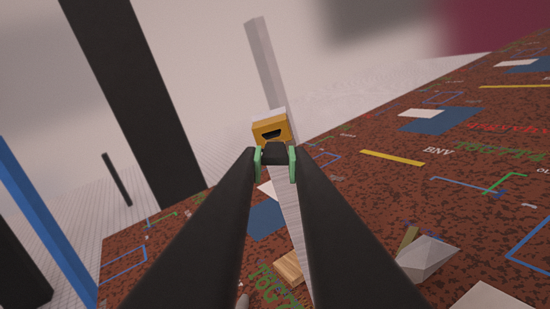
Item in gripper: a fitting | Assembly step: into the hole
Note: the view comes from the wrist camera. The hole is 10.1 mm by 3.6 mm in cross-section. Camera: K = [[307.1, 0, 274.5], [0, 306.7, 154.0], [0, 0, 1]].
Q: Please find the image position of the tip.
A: x=275, y=140
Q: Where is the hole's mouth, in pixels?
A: x=272, y=134
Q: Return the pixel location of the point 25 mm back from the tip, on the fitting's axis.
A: x=275, y=160
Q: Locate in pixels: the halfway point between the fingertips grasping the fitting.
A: x=275, y=156
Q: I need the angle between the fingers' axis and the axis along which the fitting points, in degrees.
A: 0 degrees
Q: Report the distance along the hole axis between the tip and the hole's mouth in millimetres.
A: 7 mm
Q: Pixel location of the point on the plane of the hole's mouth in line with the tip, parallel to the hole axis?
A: x=275, y=136
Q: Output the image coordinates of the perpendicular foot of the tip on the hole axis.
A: x=271, y=138
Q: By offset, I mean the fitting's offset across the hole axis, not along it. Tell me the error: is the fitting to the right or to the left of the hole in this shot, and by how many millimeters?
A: To the right, 2 millimeters
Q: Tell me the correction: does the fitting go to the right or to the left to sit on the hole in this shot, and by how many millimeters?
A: To the left, 2 millimeters
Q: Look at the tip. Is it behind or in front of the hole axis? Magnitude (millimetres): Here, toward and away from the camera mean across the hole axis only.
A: behind, 1 mm
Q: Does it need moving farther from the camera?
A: No.
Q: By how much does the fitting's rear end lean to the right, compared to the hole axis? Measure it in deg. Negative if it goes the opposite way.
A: 0
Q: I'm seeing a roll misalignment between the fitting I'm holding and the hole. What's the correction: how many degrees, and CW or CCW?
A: 17° CCW
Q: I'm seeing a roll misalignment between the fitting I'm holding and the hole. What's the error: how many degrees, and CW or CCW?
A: 17° CW
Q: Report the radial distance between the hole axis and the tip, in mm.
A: 2 mm
